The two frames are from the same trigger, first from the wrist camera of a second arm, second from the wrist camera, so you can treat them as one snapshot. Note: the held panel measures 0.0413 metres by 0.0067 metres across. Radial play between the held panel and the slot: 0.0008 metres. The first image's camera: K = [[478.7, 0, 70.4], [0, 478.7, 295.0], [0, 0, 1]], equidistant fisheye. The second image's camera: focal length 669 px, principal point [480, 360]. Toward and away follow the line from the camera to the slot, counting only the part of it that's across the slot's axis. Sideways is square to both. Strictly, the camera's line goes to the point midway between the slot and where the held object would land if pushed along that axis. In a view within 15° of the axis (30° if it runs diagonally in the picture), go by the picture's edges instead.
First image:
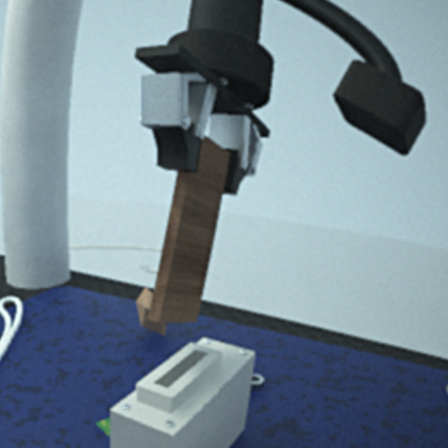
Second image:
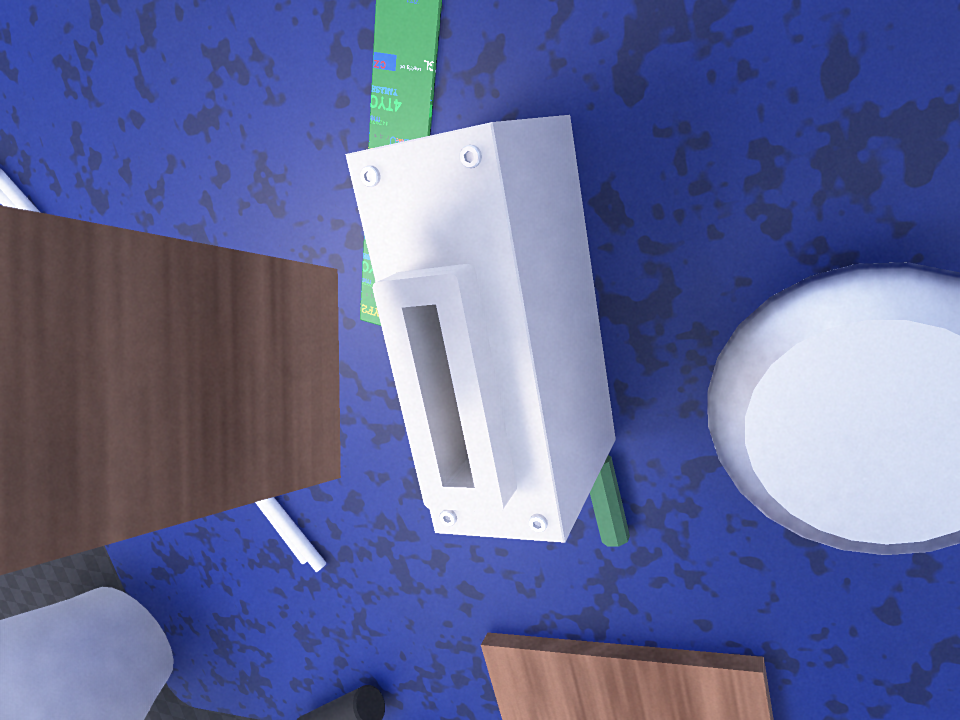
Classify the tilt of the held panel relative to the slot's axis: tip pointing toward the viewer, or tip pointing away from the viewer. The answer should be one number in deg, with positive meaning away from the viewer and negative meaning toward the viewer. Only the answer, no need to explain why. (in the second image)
+11

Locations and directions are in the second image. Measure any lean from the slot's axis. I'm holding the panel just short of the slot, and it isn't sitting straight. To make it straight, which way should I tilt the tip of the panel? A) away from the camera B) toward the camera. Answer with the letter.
B

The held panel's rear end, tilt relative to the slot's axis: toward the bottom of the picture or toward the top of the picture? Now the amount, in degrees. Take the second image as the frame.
16 degrees up

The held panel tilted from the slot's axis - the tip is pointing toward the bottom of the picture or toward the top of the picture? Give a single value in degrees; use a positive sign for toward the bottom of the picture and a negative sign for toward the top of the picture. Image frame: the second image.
+16

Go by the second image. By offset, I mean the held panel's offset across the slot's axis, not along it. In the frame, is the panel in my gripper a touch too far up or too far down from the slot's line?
up

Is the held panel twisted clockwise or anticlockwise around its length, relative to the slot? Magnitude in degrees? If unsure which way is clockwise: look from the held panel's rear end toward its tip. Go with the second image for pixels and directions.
2 degrees clockwise

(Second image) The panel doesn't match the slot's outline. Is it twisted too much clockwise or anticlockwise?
clockwise

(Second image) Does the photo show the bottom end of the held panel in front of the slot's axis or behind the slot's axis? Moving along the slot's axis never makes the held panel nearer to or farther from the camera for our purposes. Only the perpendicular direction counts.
Behind

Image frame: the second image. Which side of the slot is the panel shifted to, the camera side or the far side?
The far side, 6.1 mm.

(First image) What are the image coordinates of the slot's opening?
[182, 367]

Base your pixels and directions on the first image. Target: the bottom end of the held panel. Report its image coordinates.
[173, 321]

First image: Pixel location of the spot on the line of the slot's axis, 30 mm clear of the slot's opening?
[185, 312]

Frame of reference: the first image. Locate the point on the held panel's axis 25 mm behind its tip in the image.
[183, 274]

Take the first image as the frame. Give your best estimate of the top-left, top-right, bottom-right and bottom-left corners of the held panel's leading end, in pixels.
[147, 319], [186, 319], [196, 322], [158, 323]

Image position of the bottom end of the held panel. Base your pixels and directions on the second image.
[325, 373]

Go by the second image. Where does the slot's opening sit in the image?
[439, 400]

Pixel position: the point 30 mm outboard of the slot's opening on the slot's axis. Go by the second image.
[365, 465]

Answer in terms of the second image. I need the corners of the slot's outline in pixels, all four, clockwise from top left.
[401, 307], [435, 304], [474, 488], [442, 486]

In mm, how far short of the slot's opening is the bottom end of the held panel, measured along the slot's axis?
17.1 mm

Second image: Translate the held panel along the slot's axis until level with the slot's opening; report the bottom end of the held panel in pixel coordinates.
[371, 346]

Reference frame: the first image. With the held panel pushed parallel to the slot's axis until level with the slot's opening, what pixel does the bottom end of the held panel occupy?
[172, 350]

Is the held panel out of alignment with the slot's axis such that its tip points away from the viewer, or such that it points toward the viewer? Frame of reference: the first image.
Toward

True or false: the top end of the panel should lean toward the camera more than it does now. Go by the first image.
True
